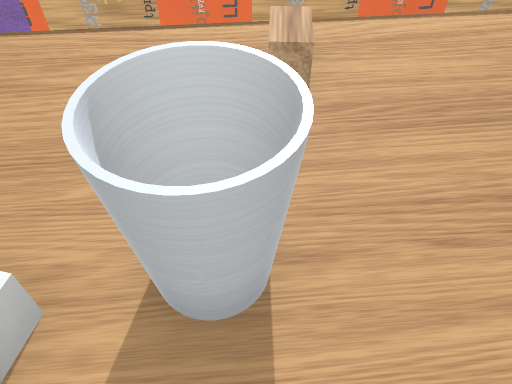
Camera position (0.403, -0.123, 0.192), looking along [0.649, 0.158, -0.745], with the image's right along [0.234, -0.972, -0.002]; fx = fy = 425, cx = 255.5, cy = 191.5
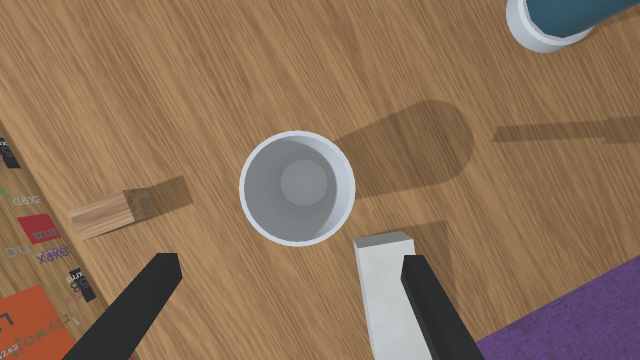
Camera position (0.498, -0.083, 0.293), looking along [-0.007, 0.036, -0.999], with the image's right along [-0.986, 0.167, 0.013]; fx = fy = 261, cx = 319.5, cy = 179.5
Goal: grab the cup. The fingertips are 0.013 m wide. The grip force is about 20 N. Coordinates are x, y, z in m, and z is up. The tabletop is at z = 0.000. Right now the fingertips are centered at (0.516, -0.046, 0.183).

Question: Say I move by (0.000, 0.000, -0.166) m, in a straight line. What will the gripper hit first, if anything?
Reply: Nothing

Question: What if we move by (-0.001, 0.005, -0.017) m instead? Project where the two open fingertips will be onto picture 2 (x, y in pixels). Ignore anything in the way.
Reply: (203, 262) and (394, 264)

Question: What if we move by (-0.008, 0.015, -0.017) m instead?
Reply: (220, 278) and (410, 280)
